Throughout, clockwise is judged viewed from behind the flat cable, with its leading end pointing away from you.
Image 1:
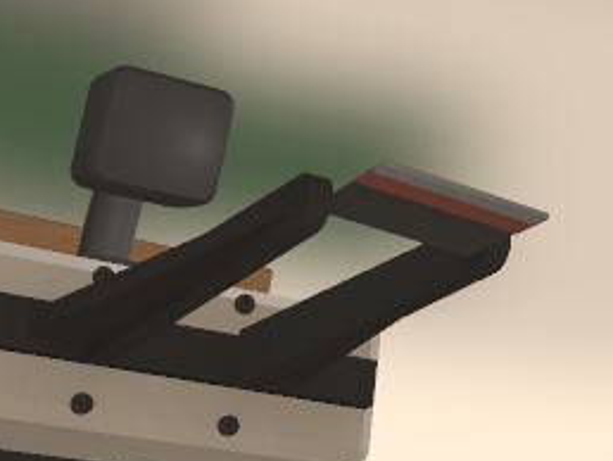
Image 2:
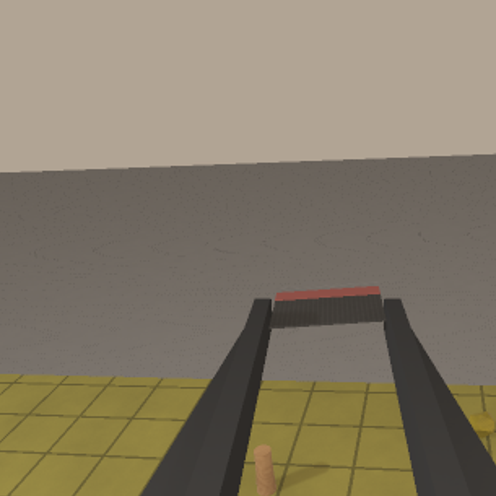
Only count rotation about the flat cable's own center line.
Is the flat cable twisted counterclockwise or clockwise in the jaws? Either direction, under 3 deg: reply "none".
counterclockwise
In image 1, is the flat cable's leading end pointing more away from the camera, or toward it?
toward
